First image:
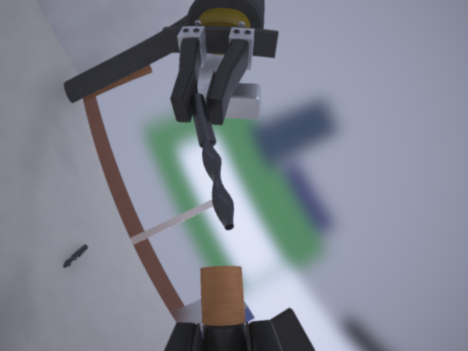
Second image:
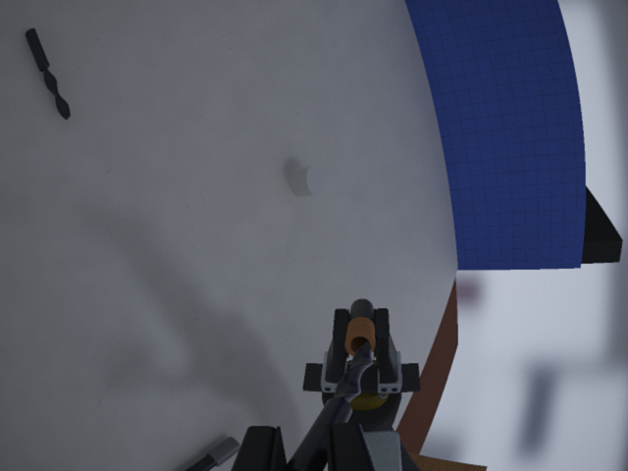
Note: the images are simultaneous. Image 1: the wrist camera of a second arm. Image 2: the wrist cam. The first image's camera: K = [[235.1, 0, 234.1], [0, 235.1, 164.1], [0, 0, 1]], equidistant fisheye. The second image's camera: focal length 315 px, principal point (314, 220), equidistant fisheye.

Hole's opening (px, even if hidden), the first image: (221, 268)
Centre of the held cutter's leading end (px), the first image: (229, 227)
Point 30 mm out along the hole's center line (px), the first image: (218, 194)
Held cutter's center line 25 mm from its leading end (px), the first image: (216, 176)
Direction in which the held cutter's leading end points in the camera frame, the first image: [0.26, 0.83, -0.50]
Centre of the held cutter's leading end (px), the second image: (367, 350)
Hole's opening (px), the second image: (360, 345)
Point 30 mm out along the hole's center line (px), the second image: (358, 375)
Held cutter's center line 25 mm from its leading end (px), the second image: (353, 379)
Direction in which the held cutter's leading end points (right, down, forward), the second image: [0.36, -0.07, 0.93]
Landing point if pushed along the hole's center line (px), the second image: (367, 335)
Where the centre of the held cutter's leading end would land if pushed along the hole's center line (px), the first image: (231, 268)
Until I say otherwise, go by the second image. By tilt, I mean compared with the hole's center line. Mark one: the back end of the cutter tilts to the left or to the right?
left
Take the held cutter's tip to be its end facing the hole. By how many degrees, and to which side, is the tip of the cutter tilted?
11.6° to the right
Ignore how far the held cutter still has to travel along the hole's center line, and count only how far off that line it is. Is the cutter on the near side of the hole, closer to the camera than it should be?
Yes
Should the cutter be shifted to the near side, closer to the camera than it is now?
No
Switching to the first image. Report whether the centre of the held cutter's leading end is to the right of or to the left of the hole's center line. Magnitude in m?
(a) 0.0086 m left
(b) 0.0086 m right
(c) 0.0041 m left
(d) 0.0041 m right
d
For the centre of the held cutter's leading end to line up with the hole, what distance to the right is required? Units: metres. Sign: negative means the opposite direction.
-0.0041
